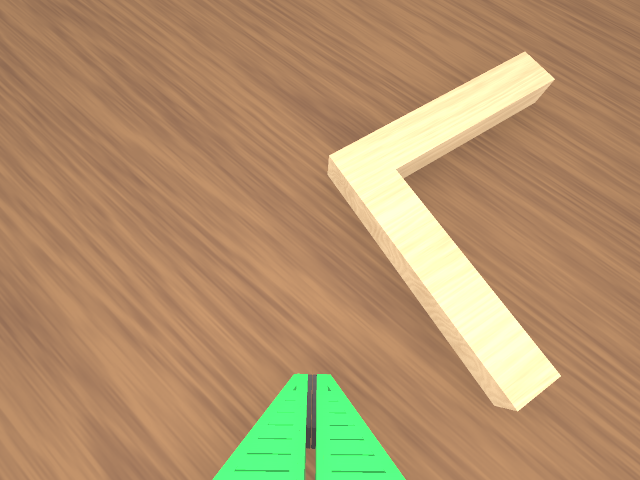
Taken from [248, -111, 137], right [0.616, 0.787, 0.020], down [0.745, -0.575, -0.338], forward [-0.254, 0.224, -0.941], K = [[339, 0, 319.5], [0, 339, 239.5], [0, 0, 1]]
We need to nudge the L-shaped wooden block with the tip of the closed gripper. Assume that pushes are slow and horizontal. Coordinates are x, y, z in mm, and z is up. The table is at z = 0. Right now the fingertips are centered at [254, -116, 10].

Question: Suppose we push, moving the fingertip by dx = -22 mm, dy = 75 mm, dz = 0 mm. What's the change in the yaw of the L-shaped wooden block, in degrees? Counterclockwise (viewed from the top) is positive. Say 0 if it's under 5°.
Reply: 0

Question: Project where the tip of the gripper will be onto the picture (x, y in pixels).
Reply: [424, 216]

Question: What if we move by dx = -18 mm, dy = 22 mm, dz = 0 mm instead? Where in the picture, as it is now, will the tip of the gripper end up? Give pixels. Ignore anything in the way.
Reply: [329, 304]

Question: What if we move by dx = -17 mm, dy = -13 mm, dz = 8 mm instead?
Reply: [248, 366]

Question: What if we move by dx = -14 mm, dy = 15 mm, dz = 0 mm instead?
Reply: [321, 323]
